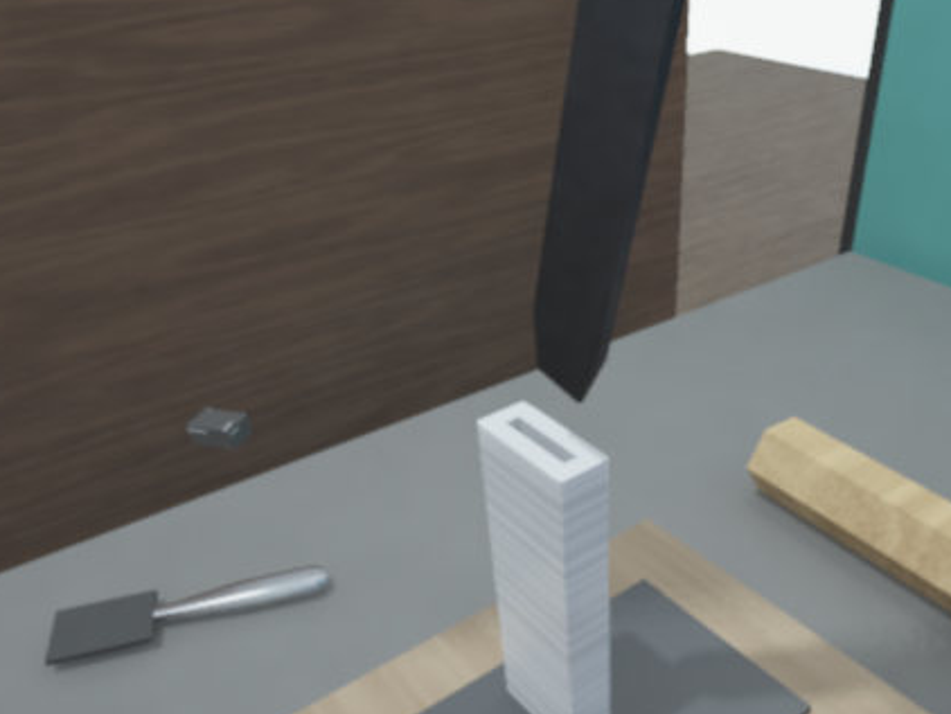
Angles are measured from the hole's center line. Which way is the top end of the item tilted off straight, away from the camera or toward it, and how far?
Toward the camera, 5 degrees
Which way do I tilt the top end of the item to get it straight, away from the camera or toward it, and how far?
Away from the camera, 5 degrees
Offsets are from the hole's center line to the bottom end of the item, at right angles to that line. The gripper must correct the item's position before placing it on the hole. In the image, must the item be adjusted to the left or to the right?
To the left
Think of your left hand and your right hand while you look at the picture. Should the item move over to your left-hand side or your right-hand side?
It should move over to the left-hand side.
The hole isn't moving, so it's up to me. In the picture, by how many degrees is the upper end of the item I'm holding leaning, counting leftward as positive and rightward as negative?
-11°
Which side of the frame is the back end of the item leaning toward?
Right
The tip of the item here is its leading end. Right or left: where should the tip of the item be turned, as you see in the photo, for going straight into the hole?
right
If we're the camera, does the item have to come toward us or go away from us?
away from us
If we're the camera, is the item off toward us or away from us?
toward us
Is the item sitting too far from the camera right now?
No
